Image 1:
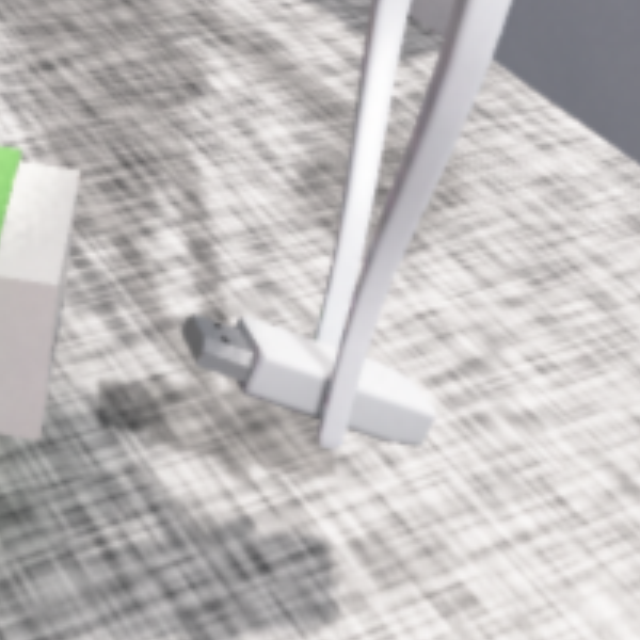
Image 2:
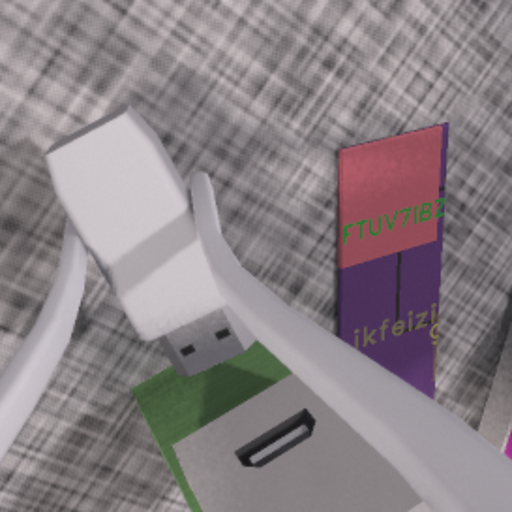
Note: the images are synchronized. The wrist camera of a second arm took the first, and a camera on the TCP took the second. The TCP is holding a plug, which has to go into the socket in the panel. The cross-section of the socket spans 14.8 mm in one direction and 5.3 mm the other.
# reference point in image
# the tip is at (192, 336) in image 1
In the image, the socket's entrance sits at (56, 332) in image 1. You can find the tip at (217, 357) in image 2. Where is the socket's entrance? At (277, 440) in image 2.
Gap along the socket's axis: 22 mm
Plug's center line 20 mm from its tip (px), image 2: (156, 250)
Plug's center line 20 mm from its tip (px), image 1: (299, 373)
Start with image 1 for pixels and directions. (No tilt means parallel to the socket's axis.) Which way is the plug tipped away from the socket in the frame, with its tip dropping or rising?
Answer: rising
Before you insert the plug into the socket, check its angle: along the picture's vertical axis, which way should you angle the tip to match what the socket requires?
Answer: Down
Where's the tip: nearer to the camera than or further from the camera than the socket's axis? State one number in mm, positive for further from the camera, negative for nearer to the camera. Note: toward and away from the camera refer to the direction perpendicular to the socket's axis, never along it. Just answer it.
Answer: 4
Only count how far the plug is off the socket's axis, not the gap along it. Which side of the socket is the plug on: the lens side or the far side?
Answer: the far side
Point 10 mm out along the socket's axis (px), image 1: (116, 341)
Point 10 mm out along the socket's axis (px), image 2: (263, 399)
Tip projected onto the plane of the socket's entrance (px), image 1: (59, 316)
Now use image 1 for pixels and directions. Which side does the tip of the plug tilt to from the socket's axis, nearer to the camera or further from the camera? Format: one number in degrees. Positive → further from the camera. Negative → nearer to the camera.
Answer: -16
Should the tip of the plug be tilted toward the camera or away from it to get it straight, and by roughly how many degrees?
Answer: Away from the camera, 16°
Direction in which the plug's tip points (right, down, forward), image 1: [-0.92, -0.33, -0.19]
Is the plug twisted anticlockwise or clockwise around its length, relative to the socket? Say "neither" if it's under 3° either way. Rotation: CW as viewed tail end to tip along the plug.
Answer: Clockwise
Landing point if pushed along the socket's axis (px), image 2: (254, 453)
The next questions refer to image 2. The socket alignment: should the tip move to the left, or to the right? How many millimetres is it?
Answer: 5 mm right
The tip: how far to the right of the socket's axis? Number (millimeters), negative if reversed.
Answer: -5
